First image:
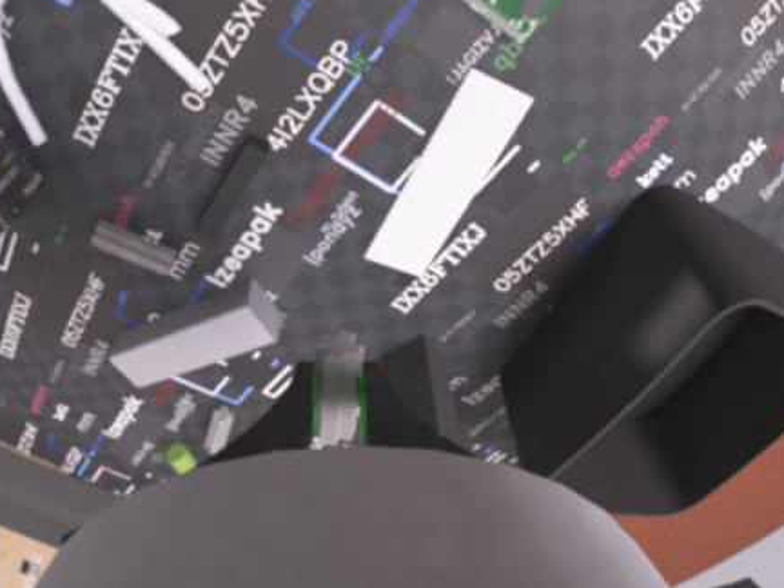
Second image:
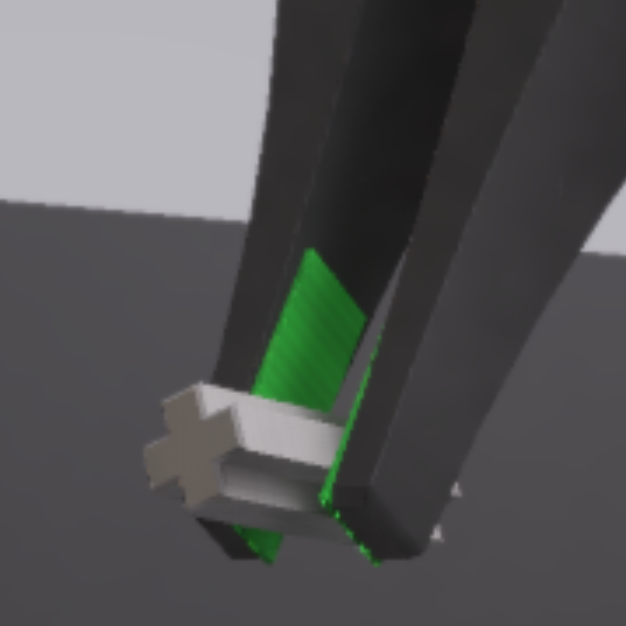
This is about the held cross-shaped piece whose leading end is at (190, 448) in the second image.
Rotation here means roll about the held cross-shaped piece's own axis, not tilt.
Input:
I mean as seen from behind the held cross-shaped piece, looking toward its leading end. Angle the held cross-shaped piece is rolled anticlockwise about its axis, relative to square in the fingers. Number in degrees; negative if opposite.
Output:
-21
